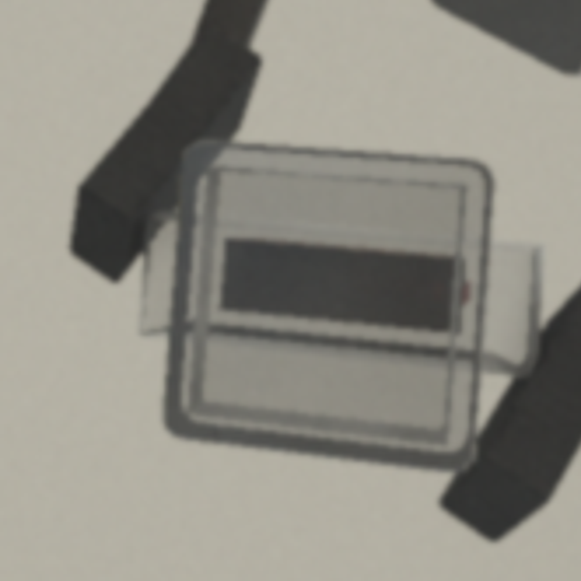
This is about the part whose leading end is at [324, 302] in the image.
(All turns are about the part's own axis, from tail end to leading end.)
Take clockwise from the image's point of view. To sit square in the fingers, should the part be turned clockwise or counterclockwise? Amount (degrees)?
clockwise, 28°
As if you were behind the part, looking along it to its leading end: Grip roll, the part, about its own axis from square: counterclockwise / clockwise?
clockwise
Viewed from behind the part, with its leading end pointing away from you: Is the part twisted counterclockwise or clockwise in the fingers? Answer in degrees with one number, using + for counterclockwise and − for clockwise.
-28
